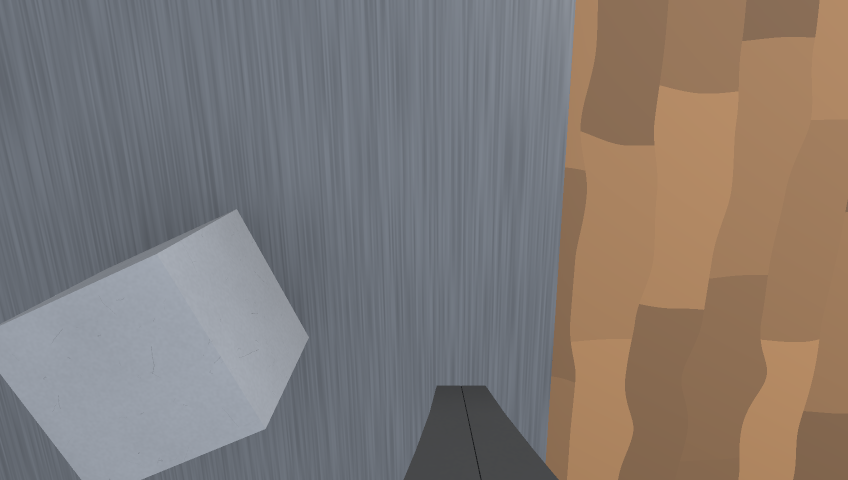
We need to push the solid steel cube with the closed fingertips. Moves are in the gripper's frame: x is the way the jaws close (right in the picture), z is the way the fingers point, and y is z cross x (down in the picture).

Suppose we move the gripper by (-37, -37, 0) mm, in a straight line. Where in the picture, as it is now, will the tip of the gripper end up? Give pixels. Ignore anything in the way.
(287, 240)

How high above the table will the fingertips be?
28 mm

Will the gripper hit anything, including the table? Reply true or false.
false

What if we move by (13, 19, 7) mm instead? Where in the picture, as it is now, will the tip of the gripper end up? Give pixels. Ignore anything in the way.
(507, 447)

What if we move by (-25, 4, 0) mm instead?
(353, 414)
